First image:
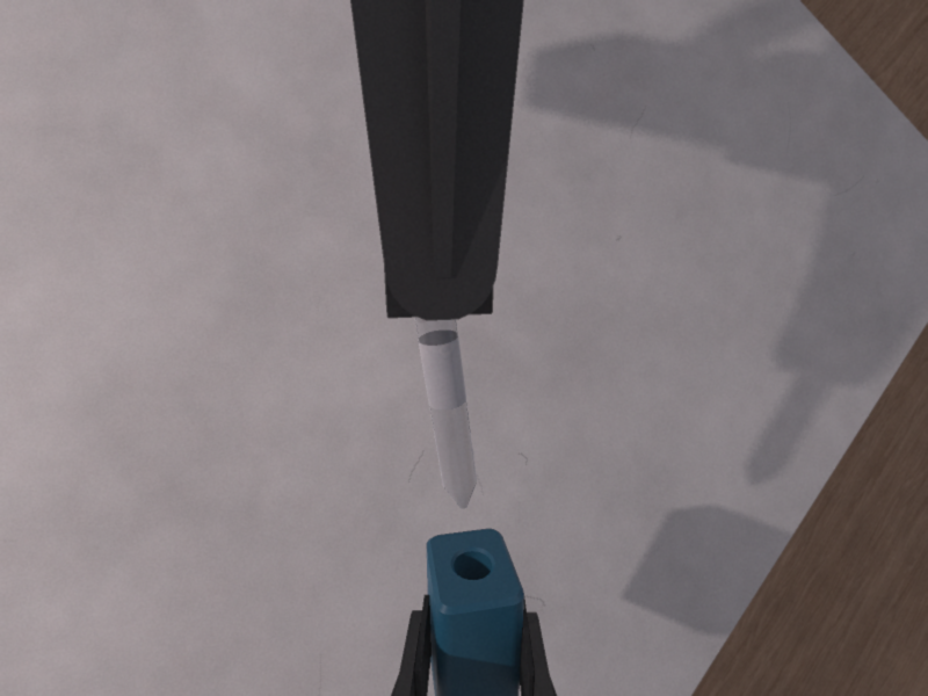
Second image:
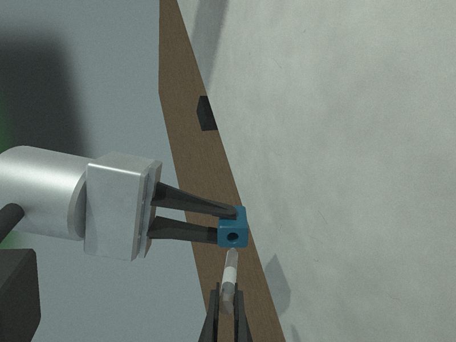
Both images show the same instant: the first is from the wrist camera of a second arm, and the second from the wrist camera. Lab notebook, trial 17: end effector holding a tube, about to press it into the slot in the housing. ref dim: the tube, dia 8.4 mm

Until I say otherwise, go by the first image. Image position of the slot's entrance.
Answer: [472, 562]
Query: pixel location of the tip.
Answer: [463, 505]
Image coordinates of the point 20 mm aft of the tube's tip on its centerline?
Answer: [453, 438]
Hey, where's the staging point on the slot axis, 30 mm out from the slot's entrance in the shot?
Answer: [473, 461]
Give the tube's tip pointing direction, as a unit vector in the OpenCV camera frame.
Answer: [0.11, 0.91, 0.40]
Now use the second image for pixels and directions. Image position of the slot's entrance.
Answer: [232, 238]
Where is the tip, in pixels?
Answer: [233, 248]
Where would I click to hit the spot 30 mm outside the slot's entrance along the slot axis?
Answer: [233, 261]
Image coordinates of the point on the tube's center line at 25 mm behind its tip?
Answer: [230, 267]
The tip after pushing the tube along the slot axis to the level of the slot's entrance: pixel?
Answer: [233, 235]
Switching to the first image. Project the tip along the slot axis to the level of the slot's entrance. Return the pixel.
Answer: [463, 563]
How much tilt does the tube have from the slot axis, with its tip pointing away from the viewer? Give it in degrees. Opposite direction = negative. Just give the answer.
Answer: +6
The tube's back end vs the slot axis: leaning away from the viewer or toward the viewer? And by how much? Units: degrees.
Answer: 6 deg toward
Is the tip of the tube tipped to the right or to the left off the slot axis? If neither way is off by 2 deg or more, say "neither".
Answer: Right
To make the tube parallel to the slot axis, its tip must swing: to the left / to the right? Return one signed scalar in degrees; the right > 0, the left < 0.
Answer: -7
